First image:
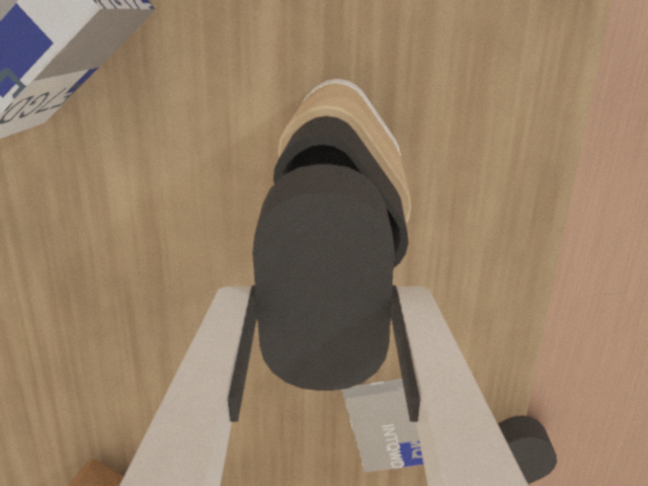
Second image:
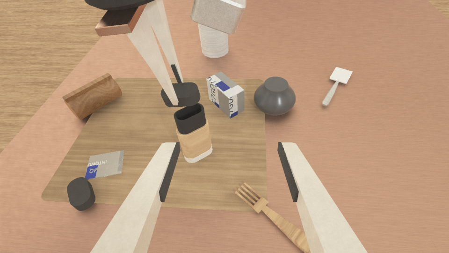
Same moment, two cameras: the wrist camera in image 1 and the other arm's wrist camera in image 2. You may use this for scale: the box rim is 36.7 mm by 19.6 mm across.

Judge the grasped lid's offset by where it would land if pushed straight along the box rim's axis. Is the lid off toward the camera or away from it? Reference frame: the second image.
away

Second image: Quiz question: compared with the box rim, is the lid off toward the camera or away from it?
Away from it

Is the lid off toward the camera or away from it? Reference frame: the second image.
away

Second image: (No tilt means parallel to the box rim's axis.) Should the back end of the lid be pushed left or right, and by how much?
Right, 5°

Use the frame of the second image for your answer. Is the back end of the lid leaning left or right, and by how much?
Left, 5°

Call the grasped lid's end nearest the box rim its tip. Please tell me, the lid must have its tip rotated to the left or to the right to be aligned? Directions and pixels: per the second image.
To the left.

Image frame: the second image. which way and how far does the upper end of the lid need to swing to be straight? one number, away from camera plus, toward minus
+2°

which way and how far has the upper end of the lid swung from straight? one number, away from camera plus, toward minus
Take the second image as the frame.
-2°

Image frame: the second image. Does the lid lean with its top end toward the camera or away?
toward

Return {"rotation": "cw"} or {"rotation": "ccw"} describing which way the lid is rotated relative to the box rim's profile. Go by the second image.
{"rotation": "cw"}

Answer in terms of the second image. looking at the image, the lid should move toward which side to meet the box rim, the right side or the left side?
the right side
